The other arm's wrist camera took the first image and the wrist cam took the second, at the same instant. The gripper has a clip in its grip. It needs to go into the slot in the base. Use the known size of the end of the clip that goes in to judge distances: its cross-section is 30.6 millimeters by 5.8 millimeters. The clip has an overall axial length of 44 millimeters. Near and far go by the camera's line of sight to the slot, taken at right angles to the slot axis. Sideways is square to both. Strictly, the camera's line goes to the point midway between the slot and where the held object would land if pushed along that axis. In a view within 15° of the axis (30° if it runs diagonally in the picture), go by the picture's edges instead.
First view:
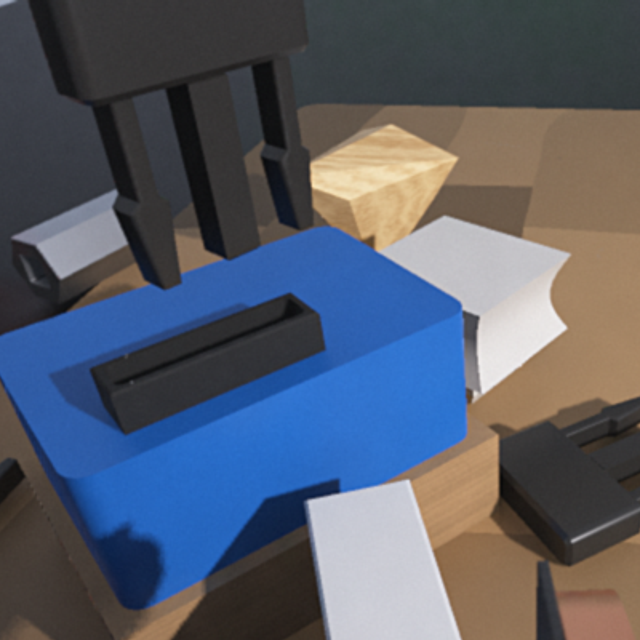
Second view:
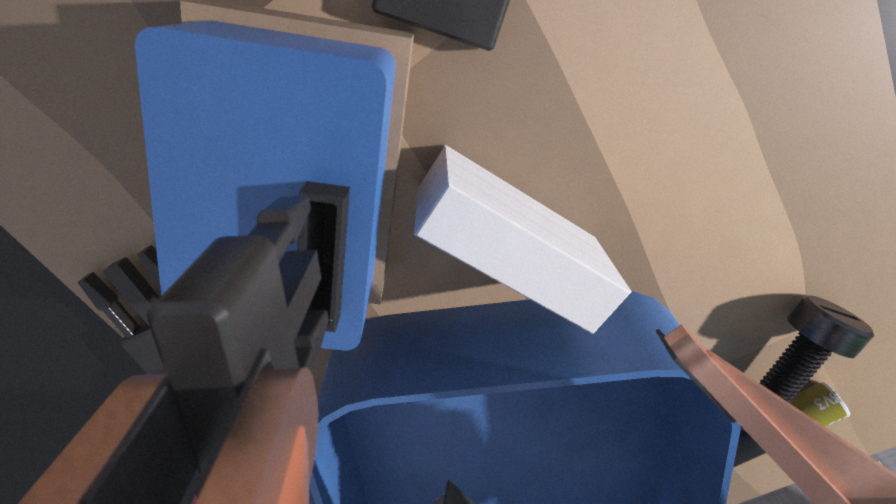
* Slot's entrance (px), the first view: (208, 338)
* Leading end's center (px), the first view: (233, 250)
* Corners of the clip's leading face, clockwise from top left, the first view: (142, 279), (292, 216), (315, 224), (164, 291)
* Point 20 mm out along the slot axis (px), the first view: (174, 215)
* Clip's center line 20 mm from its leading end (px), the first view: (203, 112)
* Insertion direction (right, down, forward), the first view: [0.05, 0.78, 0.63]
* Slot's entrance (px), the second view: (318, 267)
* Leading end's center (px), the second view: (304, 263)
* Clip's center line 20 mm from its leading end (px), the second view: (275, 319)
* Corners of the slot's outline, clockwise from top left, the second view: (305, 199), (337, 204), (329, 327), (301, 324)
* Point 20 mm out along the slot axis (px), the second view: (297, 318)
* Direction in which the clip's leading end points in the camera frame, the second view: [-0.01, -0.43, 0.90]
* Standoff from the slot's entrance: 12 mm
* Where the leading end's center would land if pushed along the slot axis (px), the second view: (316, 237)
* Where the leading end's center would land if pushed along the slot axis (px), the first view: (249, 320)
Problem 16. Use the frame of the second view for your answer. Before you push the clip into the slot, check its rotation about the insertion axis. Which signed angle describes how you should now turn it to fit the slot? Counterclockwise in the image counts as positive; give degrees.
-11°
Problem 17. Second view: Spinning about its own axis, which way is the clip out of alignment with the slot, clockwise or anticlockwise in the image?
It's out anticlockwise.
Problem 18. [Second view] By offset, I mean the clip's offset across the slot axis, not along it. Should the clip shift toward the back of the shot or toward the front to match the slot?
Toward the back
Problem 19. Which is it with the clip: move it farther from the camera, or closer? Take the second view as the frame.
Move it farther from the camera, 7 mm.
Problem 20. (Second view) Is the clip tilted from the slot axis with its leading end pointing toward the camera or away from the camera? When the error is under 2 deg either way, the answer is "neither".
neither
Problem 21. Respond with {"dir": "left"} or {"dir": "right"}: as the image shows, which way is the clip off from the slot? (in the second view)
{"dir": "left"}
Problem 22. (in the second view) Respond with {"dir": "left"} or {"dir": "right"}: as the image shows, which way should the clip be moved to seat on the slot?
{"dir": "right"}
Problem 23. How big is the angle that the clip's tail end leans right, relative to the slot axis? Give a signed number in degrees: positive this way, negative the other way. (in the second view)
-1
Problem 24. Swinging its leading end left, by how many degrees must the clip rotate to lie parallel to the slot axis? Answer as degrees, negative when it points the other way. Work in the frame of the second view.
1
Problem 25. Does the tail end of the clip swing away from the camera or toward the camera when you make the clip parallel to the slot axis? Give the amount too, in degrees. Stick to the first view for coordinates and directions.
Toward, 1 deg
